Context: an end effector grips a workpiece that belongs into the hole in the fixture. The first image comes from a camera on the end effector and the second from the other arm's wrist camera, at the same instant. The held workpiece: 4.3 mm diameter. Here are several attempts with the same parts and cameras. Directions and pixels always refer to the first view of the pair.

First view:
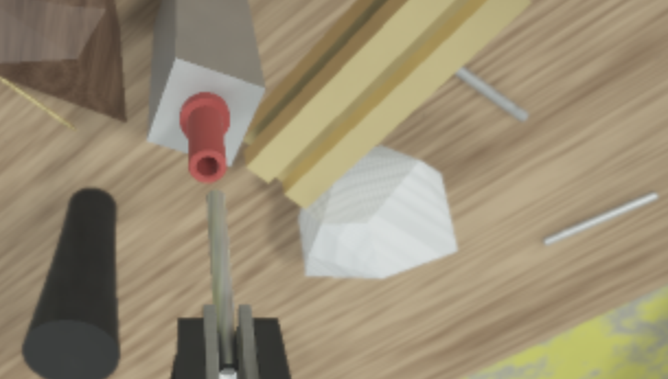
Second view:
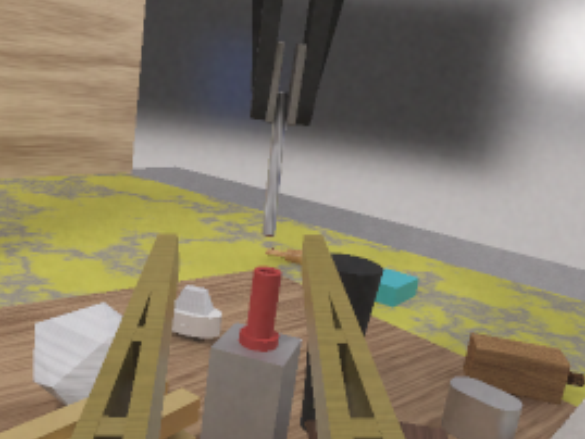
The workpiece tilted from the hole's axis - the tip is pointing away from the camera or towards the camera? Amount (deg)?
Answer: towards, 12 degrees

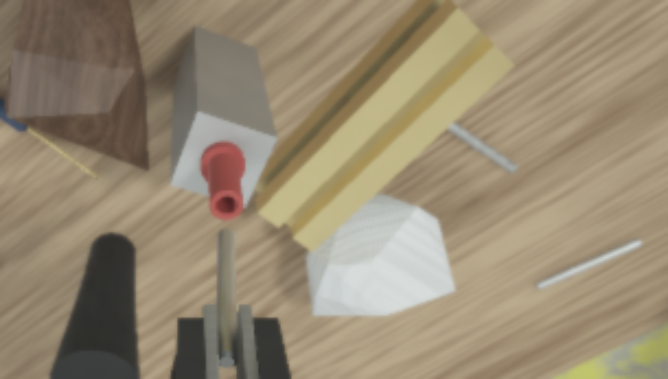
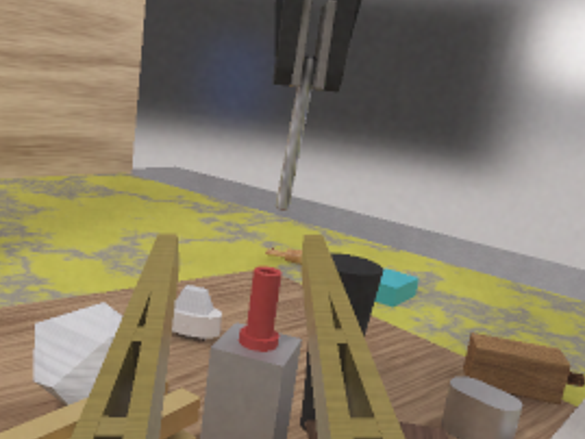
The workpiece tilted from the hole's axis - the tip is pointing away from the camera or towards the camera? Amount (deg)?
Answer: away, 2 degrees
